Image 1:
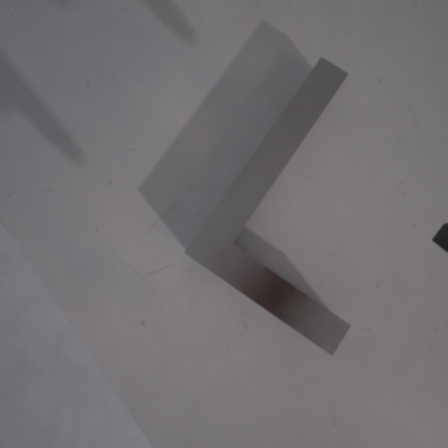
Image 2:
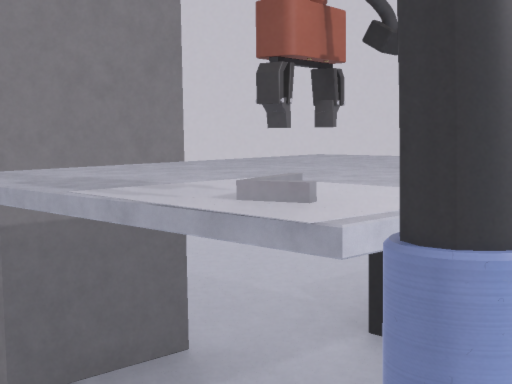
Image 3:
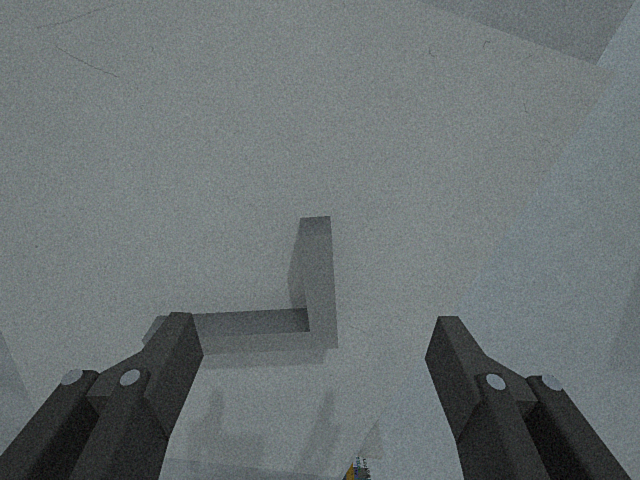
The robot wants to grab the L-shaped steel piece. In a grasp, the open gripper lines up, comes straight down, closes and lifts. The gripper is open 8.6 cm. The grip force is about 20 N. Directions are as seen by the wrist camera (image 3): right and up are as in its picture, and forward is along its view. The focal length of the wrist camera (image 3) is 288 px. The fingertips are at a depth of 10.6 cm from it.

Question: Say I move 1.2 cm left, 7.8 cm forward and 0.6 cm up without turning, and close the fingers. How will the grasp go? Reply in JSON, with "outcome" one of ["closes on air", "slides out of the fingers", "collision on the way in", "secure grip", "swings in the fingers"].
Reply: {"outcome": "secure grip"}
